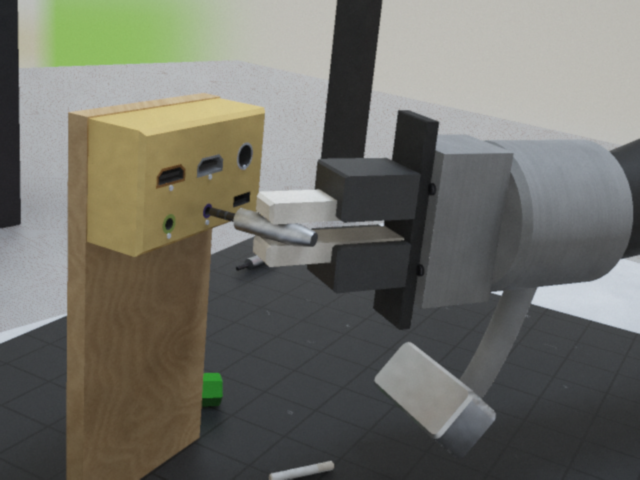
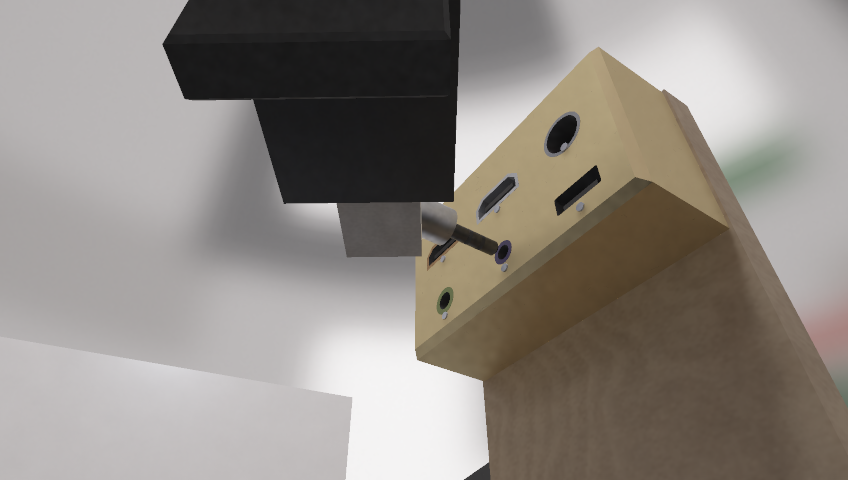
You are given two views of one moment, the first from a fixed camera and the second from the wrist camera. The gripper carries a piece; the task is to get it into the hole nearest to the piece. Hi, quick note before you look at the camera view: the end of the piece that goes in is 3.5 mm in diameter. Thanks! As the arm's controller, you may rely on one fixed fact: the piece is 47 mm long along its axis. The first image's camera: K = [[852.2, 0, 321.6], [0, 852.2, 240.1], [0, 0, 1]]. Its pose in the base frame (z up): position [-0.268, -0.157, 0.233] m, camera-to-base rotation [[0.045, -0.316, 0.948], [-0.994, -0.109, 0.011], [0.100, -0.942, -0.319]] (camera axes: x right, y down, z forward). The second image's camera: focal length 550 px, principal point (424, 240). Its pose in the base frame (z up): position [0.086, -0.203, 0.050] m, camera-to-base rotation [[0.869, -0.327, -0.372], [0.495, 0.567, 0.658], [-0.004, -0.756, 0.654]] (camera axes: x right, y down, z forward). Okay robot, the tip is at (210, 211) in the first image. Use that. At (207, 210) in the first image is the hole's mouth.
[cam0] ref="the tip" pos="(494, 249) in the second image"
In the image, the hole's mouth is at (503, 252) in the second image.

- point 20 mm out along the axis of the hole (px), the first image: (249, 222)
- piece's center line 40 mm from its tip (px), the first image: (297, 235)
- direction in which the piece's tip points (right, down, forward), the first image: [-0.87, -0.24, 0.44]
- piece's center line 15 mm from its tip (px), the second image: (442, 225)
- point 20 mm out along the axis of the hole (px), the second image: (432, 220)
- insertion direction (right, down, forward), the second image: [0.84, 0.36, 0.42]
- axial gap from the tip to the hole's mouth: 1.9 mm
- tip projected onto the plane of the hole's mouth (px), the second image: (501, 252)
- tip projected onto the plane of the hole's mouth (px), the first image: (206, 210)

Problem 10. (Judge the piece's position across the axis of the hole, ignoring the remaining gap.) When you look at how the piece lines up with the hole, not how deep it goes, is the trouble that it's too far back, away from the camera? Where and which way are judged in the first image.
No

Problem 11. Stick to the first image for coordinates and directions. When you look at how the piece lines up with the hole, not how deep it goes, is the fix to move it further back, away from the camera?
Yes

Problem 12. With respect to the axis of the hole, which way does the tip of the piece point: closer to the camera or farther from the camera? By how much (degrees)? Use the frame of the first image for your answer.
0 degrees

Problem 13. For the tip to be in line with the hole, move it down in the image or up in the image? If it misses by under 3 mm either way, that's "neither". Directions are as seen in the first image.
neither

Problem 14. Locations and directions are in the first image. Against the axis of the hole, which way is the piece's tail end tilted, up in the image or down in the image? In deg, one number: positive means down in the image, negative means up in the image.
0
